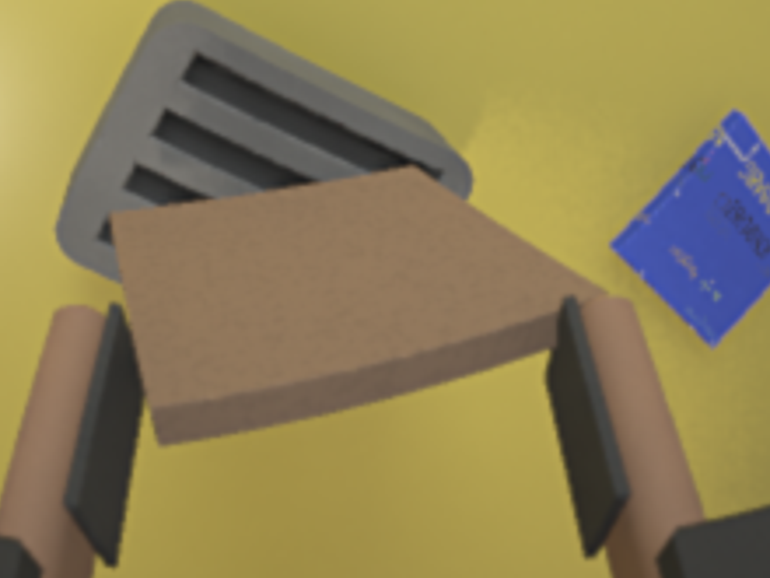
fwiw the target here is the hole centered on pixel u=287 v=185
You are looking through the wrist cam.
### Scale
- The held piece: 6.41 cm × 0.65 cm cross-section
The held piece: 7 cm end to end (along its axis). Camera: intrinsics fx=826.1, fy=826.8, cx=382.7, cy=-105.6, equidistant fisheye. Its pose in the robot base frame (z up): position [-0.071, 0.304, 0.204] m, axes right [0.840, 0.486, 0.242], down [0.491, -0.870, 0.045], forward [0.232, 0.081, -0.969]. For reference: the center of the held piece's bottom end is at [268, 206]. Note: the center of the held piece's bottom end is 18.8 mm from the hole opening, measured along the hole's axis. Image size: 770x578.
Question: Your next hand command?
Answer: Tilt the held piece's back end 8.3° left, pivoting on its leading end. Twist it 32.7° clockwise, as seen from its back end. Move the held piece 5.2 mm right and 5.0 mm to the far side. Then push it straight in.

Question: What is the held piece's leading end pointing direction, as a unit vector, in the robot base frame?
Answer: [-0.08, -0.12, -0.99]

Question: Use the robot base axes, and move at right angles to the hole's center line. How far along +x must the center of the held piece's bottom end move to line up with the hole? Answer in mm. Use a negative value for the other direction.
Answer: 7.2

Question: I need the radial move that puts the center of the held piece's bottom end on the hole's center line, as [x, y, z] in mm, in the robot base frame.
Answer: [7.2, 0.0, 0.0]

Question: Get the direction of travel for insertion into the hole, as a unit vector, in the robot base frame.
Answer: [0.00, 0.00, -1.00]

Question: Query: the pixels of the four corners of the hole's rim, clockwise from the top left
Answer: [165, 109], [414, 224], [399, 249], [150, 137]

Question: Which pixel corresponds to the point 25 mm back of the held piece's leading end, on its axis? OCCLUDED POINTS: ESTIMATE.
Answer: [303, 251]

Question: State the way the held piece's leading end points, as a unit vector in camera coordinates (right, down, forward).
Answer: [-0.37, 0.02, 0.93]

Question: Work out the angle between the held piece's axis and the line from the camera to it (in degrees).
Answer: 24.0

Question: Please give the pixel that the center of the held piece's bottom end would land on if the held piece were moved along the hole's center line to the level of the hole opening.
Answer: [259, 172]

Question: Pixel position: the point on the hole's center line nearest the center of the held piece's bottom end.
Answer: [299, 219]
